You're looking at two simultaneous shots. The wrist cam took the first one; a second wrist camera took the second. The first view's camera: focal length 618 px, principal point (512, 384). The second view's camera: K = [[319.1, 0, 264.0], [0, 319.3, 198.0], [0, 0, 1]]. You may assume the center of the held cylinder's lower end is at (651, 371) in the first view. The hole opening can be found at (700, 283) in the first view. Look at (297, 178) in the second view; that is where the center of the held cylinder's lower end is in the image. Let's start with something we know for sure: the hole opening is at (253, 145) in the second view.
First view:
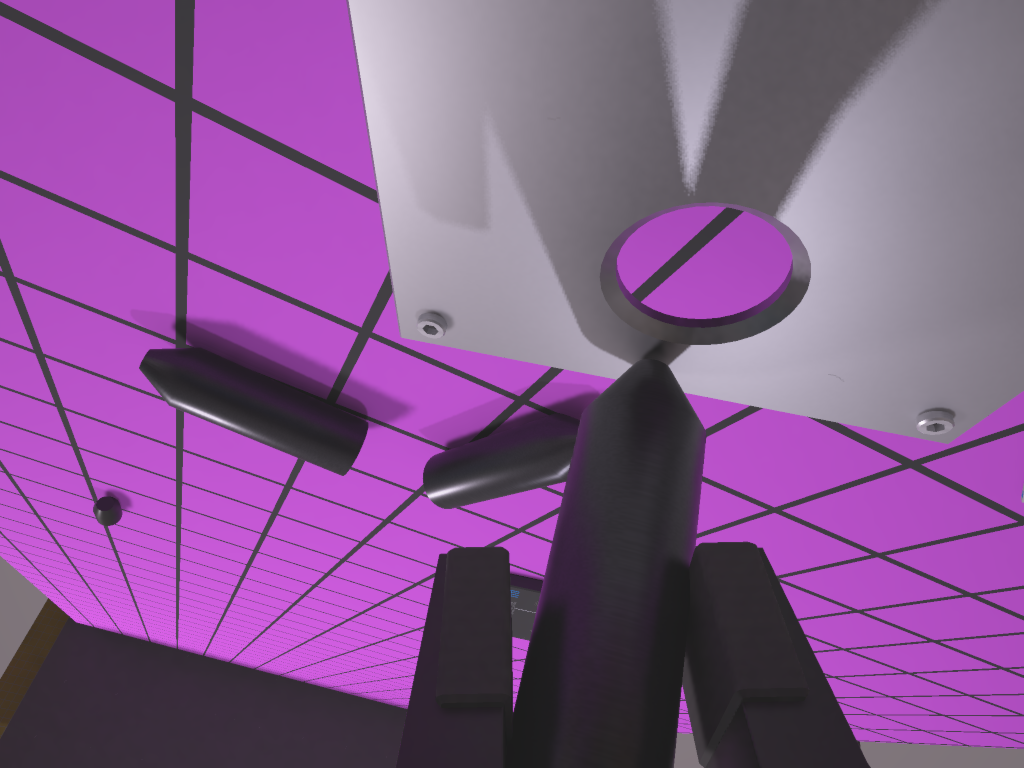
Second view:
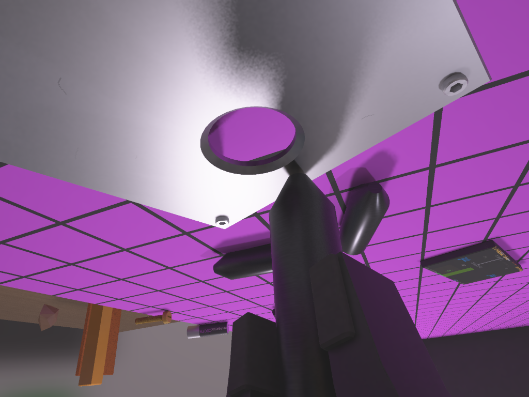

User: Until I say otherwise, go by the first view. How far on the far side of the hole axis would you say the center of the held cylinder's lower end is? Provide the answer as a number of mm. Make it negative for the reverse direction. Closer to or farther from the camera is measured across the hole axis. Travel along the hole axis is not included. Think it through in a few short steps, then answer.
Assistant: The first view: leading end at (651, 371), hole at (700, 283)
The second view: leading end at (297, 178), hole at (253, 145)
Let g be the gap along the axis, d the offset away from the first view's camera, and s the offset to the right in the first view
s ≈ -5.2 mm
In the first view it looks 11.9 mm out along the axis: 0.72 g + 0.69 d + 0.03 s = 11.9
In the second view it looks 10.7 mm across the axis (right is positive): 0.83 d + 0.55 s = 10.7
Solving: g = 1.1 mm, d = 16.3 mm
Answer: +16.3
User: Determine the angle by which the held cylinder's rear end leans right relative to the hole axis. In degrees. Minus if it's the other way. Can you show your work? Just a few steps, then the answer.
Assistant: Leading end at (651, 371)
30 mm back along its center line: (616, 584)
If it were straight, that would be at (632, 587)
The difference has a component of 15.9 px left
At about 9.12 px/mm, that's 15.9 / 9.12 = 1.7 mm
Its rear end leans asin(1.7 / 30) = 3° that way, so its leading end points right
Answer: -3
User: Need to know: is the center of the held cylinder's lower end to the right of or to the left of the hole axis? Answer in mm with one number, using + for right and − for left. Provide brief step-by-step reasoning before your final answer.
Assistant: Leading end at (651, 371), hole at (700, 283)
Gap along the axis ≈ 1.2 mm
Pushed straight in, it lands at (652, 363)
Its miss has a component of 42.2 px left
Scale that way ≈ 8.1 px/mm
Offset = 42.2 / 8.1 = 5.2 mm
Answer: -5.2
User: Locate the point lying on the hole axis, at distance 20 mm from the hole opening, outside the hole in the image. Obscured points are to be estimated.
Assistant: (694, 431)
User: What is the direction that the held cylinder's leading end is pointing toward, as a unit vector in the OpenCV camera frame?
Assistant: [0.25, -0.81, 0.53]
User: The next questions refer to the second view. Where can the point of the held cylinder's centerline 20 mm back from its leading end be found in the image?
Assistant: (306, 253)
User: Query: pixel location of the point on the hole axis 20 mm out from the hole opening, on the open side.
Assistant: (260, 226)
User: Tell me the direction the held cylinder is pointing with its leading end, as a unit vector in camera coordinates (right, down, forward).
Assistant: [-0.05, -0.89, 0.46]
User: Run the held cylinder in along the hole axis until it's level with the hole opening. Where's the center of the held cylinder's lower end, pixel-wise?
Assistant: (297, 174)
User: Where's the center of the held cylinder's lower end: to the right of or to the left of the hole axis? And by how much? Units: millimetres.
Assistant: 9.5 mm right
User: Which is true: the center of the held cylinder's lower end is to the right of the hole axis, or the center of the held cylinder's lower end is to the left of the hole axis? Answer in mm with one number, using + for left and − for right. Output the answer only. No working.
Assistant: -9.5
